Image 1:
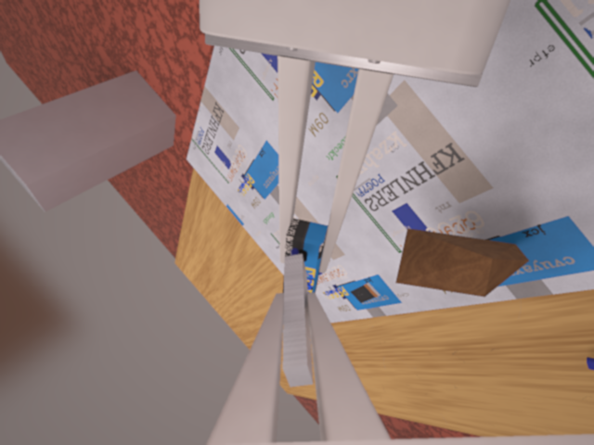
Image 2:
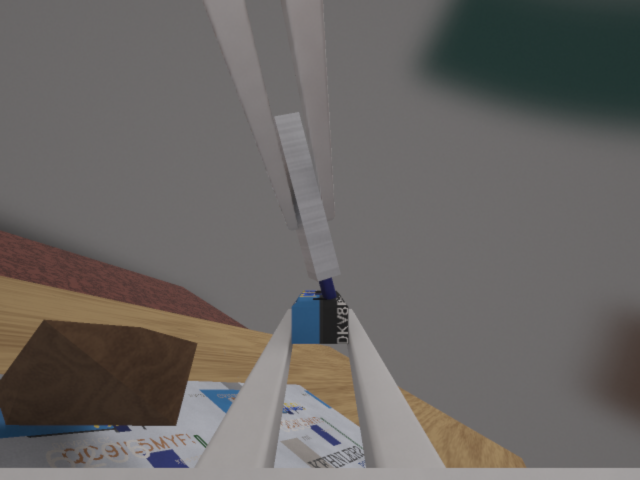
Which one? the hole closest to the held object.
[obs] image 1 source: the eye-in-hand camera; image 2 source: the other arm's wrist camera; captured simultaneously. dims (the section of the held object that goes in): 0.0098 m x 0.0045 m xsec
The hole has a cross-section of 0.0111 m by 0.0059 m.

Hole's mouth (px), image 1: (302, 255)
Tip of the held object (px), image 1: (295, 254)
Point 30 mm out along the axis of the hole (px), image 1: (289, 297)
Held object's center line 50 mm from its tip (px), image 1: (297, 324)
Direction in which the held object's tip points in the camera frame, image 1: [-0.02, -0.60, 0.80]
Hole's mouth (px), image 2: (320, 298)
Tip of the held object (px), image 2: (329, 296)
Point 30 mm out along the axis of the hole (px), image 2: (320, 229)
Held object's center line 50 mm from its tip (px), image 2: (299, 181)
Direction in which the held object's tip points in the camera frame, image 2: [0.25, 0.96, 0.08]
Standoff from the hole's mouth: 0.9 mm
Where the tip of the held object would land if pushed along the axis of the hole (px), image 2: (329, 299)
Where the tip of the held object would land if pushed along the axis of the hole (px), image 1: (295, 252)
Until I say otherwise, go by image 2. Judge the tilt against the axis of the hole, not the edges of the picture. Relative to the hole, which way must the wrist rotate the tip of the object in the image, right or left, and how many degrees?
Left, 14 degrees
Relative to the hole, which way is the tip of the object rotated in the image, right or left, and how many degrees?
Right, 14 degrees
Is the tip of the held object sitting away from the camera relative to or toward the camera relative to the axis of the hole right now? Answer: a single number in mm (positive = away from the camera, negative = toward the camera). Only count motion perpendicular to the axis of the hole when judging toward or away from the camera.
-1.3
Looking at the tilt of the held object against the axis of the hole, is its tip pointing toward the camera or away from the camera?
Away
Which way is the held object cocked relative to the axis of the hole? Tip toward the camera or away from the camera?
Away
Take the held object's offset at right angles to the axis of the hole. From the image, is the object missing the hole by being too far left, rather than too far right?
No
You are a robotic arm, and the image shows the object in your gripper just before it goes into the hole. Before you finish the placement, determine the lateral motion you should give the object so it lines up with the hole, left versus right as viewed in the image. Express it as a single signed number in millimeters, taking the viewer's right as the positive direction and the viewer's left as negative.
-4.1 mm
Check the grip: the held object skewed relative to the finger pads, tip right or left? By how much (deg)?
0°
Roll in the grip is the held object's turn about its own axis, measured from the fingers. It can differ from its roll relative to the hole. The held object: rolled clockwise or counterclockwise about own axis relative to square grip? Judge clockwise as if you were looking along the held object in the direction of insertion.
Counterclockwise
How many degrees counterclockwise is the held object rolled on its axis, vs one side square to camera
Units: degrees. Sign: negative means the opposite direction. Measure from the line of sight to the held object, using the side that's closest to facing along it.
15
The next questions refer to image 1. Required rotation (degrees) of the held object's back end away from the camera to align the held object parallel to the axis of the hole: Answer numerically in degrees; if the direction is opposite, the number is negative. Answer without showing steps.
10
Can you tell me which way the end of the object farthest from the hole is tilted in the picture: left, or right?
Right
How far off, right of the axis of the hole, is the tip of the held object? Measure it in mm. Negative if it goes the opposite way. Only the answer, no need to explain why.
-4.2
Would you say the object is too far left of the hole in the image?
Yes
